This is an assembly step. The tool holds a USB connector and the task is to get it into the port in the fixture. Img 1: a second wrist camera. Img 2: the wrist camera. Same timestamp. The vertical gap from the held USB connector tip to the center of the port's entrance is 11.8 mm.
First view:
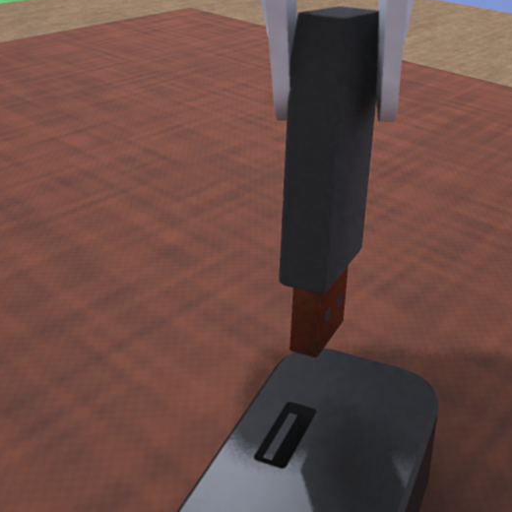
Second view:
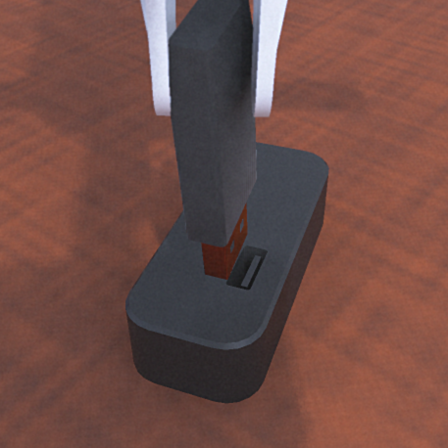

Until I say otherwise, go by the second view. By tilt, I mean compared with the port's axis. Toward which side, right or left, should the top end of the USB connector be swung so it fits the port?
right

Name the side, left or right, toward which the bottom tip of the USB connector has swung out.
right

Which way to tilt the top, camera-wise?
Away from the camera.

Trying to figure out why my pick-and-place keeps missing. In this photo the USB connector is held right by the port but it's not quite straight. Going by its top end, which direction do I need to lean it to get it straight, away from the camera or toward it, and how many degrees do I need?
Away from the camera, 7°

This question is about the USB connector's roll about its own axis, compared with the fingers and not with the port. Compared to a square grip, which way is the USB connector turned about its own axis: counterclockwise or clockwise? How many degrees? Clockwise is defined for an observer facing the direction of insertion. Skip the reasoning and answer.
clockwise, 19 degrees

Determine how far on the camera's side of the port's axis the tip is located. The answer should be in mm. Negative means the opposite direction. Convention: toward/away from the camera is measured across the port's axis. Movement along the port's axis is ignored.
+8.9

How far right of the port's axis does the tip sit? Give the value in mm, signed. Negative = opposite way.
-4.0

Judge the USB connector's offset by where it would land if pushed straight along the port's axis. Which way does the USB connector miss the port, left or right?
left
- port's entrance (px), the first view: (286, 433)
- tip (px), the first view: (317, 335)
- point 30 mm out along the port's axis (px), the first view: (285, 267)
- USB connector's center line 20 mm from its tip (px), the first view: (326, 216)
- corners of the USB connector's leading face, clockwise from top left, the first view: (318, 315), (343, 321), (316, 359), (288, 351)
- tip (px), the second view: (226, 253)
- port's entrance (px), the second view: (247, 266)
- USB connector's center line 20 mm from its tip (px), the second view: (220, 174)
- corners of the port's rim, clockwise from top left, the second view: (244, 245), (268, 250), (249, 290), (225, 284)
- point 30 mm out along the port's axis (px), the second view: (249, 145)
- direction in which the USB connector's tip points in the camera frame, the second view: [0.06, 0.71, 0.71]
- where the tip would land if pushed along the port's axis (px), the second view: (227, 298)
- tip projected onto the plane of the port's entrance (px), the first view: (316, 392)
